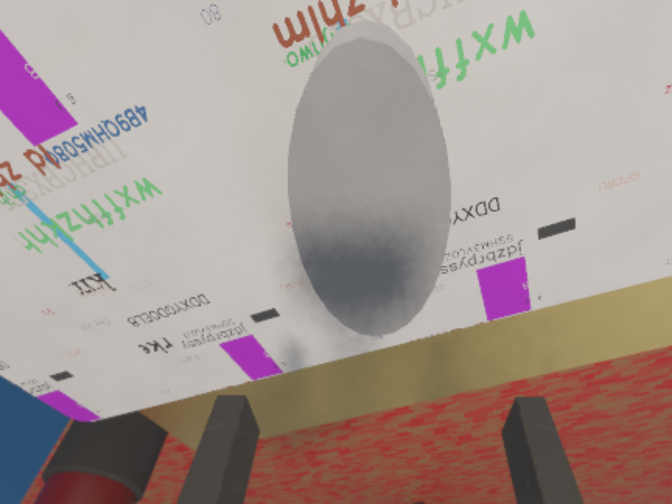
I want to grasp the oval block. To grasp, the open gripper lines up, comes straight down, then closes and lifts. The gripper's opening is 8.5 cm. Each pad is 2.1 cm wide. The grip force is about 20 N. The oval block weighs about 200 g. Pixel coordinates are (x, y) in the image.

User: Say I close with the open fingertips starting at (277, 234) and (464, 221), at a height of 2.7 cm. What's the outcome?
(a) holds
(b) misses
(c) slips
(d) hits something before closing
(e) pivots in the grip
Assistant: a
